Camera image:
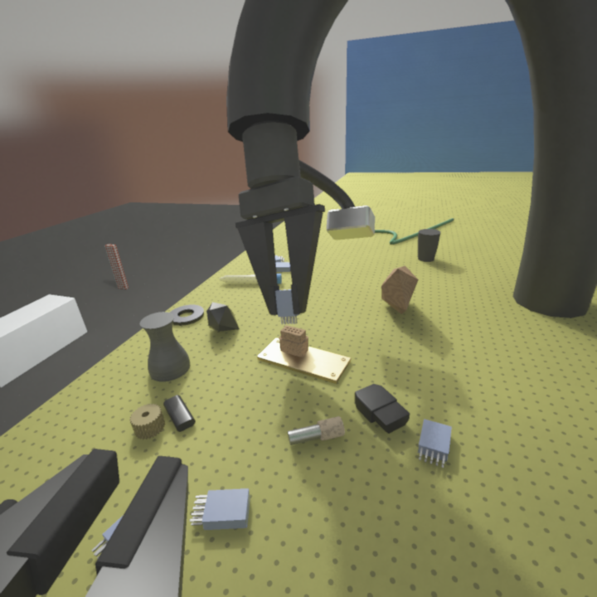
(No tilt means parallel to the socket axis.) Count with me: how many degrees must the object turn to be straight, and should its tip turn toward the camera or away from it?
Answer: 24 degrees, away from the camera.

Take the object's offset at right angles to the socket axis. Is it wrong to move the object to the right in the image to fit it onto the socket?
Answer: No
